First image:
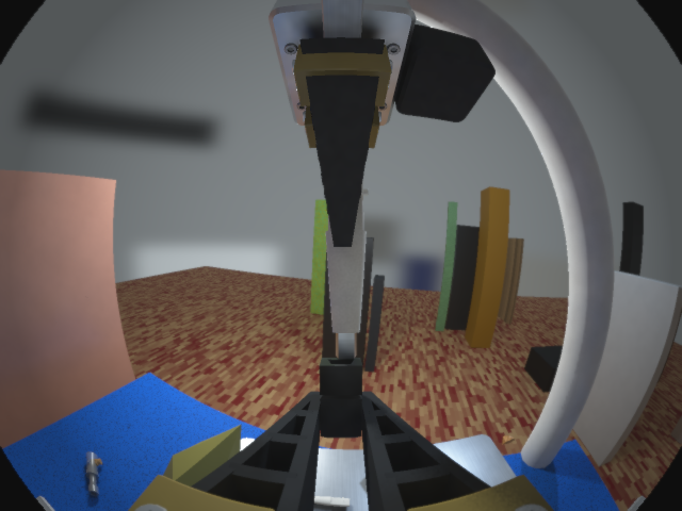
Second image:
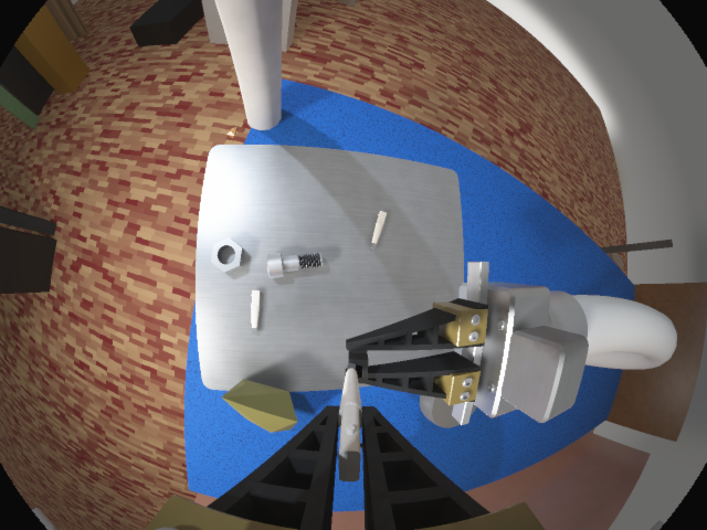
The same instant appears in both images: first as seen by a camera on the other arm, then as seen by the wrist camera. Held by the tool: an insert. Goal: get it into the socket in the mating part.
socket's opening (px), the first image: [340, 361]
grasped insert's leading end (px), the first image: [346, 357]
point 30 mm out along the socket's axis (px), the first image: [340, 254]
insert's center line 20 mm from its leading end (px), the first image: [346, 289]
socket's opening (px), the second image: [358, 371]
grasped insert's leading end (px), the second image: [351, 369]
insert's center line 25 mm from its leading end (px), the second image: [350, 399]
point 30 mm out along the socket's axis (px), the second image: [359, 410]
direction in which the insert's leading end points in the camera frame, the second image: [0.00, 0.00, 1.00]
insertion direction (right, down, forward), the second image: [0.00, 0.00, 1.00]
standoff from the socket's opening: 0 mm
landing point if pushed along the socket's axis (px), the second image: [351, 368]
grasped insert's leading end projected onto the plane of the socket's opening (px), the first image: [346, 359]

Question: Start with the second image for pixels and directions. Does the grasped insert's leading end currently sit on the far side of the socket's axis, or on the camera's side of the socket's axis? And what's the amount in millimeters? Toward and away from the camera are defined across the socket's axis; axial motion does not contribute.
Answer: 2 mm to the camera's side

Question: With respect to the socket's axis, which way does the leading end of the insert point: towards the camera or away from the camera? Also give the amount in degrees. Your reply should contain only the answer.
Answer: 0.0 degrees

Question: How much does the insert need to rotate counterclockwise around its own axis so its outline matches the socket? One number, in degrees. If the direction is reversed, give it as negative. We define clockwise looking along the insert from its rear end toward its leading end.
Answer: 0.0

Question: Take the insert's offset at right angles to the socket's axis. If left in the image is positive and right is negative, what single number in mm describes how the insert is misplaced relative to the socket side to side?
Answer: +3 mm

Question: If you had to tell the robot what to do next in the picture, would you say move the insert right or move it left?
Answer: I'd say move it right.

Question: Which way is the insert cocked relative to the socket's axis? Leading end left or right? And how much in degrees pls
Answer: 0.0 degrees

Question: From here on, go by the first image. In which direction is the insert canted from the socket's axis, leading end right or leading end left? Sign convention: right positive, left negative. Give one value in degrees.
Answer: 0.0

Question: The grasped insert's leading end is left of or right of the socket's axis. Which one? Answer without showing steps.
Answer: right

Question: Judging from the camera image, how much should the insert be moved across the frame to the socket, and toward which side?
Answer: 1 mm toward the left
